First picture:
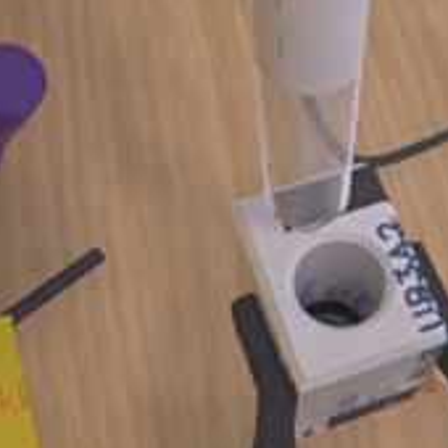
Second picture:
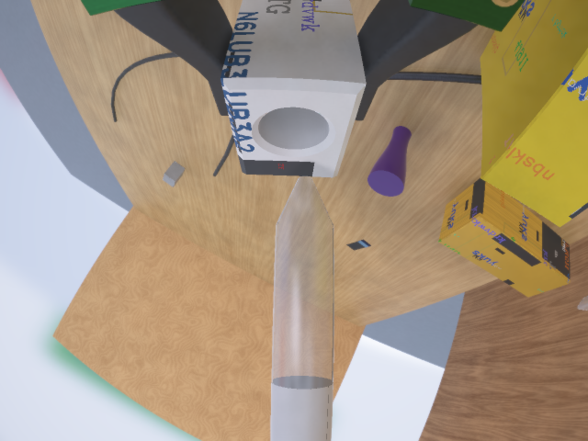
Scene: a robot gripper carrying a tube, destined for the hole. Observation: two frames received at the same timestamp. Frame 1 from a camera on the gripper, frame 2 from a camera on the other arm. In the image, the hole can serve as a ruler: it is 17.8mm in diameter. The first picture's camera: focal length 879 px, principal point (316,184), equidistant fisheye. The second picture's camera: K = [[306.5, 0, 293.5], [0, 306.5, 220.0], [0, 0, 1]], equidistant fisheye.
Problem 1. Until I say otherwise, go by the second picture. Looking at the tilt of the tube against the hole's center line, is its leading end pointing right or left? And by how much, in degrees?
0°
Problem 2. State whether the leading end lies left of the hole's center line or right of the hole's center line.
Right
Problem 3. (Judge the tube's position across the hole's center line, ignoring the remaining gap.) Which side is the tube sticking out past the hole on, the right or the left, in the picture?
right
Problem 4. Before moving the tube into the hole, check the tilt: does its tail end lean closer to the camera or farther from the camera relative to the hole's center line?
Farther
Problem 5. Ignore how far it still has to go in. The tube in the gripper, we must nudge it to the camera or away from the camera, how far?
To the camera, 10.1 mm.
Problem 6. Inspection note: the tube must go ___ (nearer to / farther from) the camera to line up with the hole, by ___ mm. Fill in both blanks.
Nearer to, 10.1 mm
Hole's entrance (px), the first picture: (340,280)
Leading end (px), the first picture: (305,225)
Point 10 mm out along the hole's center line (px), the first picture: (344,260)
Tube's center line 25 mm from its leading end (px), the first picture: (307,154)
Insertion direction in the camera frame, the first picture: [-0.04, 0.45, 0.89]
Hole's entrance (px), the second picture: (293,134)
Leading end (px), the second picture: (305,178)
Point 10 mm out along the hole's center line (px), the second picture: (292,169)
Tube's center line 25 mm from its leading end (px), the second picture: (304,273)
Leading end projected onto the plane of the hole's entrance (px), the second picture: (305,156)
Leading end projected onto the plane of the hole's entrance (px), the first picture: (304,240)
